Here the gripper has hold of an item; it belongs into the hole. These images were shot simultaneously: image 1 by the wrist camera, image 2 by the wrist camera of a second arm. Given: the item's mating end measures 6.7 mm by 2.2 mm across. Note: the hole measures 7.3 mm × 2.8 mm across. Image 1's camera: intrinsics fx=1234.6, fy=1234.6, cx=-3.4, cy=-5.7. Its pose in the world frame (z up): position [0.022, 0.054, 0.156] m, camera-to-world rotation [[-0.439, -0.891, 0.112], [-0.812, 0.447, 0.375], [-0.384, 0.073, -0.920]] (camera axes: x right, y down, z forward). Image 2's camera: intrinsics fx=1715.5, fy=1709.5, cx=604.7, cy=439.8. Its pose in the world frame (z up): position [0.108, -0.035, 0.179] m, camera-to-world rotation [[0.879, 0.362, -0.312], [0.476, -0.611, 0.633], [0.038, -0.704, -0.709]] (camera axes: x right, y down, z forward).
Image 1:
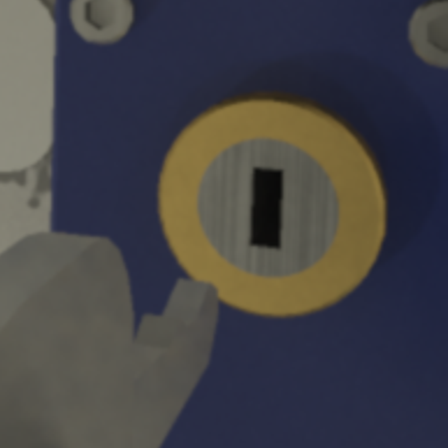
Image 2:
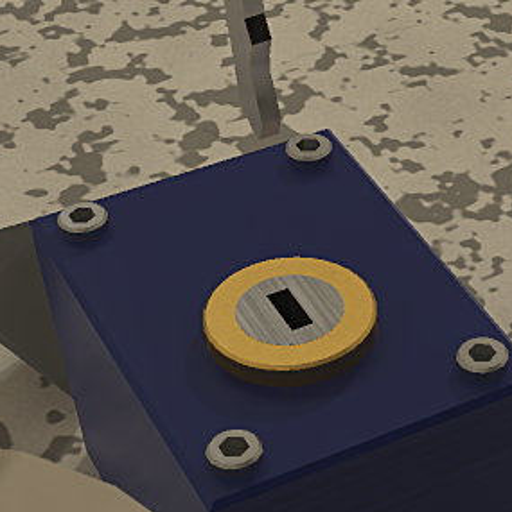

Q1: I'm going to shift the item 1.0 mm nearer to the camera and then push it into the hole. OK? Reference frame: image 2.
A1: Yes. It's already straight, so go ahead.
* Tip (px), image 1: (202, 301)
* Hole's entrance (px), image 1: (266, 207)
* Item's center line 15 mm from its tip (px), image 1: (153, 371)
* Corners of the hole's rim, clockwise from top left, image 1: (252, 166), (283, 169), (280, 249), (249, 245)
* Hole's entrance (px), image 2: (289, 309)
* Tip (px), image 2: (265, 131)
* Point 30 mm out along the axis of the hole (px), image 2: (263, 93)
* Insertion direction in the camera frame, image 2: [-0.04, 0.70, 0.71]
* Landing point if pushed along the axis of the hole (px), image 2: (286, 304)
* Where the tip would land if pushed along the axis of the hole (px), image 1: (265, 218)

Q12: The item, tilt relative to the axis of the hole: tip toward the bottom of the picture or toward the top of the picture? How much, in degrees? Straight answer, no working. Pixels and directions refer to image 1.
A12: 1° down
